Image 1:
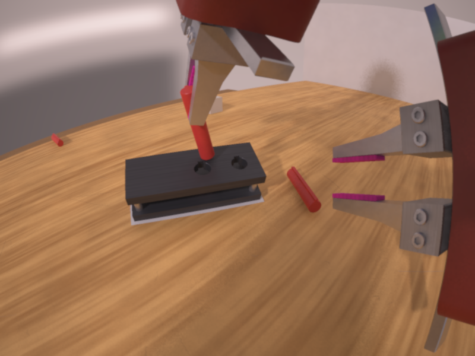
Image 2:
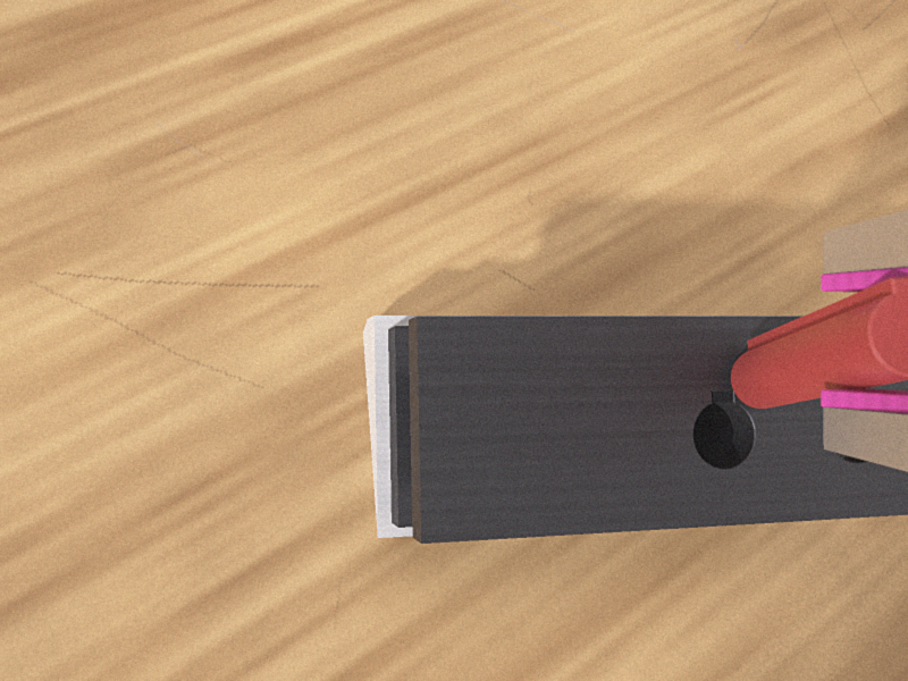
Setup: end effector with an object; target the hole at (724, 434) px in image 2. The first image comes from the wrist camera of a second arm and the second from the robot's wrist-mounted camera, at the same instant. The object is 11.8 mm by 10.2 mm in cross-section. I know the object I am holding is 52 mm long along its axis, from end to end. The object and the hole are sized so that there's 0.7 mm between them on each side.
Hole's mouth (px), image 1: (202,168)
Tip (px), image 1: (207,155)
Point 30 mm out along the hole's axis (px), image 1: (202,133)
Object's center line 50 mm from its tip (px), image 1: (189,92)
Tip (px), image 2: (760,379)
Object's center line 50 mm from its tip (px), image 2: (903,336)
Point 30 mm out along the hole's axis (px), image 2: (835,441)
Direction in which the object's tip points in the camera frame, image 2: [-0.01, 0.14, 0.99]
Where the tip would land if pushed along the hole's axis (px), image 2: (750,379)
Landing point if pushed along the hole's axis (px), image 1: (207,158)
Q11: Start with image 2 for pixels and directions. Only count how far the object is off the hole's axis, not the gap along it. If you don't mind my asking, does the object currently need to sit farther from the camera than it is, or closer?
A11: closer
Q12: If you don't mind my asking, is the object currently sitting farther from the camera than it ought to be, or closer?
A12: farther
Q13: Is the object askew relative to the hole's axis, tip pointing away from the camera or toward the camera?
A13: Away
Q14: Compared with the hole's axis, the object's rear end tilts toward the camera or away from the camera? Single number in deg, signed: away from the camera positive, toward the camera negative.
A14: -13.1
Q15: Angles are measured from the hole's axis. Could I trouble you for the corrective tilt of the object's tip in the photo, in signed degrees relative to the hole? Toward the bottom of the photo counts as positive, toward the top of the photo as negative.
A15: -4.1°
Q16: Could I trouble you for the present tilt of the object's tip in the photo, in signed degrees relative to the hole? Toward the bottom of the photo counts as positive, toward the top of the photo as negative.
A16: +4.1°
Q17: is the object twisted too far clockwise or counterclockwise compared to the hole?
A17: counterclockwise
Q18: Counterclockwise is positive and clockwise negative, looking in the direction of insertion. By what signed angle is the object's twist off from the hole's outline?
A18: +4.4°
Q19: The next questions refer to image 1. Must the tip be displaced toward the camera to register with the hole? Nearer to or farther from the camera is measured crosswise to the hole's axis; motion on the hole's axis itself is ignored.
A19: Yes
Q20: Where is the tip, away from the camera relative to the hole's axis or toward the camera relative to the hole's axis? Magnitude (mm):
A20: Away, 10 mm
